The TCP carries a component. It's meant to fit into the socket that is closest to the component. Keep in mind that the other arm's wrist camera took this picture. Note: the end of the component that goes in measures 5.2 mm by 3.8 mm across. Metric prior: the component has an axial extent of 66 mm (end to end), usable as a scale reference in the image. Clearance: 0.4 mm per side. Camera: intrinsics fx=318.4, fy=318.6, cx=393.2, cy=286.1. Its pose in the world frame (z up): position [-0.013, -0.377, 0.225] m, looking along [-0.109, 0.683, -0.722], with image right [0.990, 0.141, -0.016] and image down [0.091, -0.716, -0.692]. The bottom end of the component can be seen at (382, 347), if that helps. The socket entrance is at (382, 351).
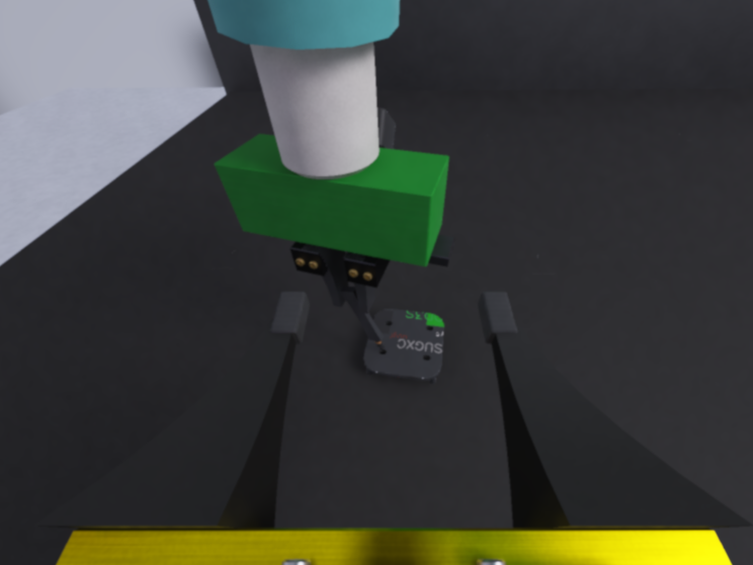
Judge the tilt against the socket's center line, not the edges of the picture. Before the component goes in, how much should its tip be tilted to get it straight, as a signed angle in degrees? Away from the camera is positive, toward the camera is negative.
+4°

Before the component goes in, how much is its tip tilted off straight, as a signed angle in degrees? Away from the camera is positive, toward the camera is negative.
-4°

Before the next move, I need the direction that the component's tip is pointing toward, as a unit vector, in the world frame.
[0.30, -0.01, -0.95]

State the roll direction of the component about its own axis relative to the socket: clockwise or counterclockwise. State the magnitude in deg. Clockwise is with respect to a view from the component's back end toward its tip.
Can't tell exactly from this view: somewhere between 47° clockwise and 6° clockwise. A closer look or another angle would help.

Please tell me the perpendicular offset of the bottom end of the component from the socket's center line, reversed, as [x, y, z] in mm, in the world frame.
[0.6, -1.5, 0.0]

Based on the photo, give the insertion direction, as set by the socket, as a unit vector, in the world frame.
[0.00, 0.00, -1.00]

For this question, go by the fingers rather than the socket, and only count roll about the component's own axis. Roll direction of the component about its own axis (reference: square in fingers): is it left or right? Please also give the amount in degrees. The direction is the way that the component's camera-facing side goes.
Unclear from this view: somewhere between 40° left and 1° right. A closer look or another angle would help.

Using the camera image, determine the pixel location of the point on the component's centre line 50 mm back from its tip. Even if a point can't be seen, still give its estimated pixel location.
(357, 305)

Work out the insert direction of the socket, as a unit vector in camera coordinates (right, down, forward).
[0.02, 0.69, 0.72]

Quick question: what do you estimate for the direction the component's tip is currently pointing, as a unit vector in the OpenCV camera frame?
[0.31, 0.69, 0.65]

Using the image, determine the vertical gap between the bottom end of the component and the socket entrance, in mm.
3 mm

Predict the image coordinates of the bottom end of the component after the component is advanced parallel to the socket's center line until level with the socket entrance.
(382, 350)

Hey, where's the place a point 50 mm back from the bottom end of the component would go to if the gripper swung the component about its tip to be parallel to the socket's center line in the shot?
(378, 305)

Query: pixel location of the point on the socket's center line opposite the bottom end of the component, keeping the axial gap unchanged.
(382, 349)
